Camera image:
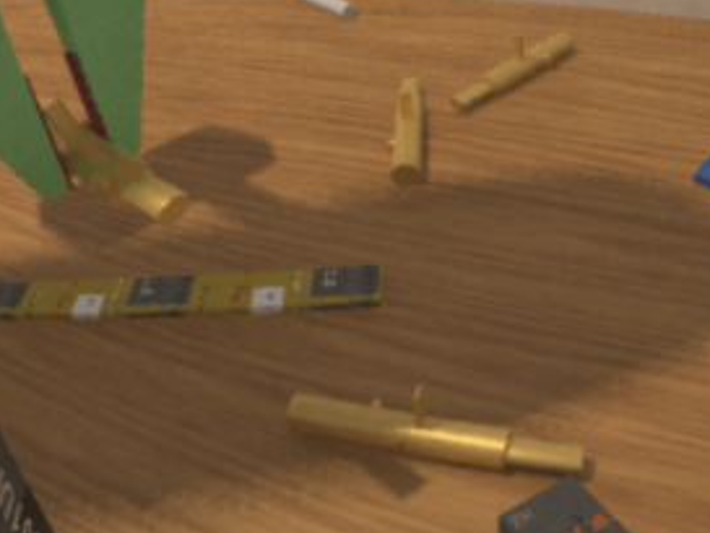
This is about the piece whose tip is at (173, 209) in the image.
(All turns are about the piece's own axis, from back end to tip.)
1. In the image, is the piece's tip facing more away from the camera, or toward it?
Toward
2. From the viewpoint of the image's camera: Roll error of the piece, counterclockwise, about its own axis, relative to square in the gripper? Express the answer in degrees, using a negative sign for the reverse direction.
14
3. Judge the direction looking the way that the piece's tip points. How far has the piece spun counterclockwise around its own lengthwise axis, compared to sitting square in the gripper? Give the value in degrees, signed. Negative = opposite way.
-14
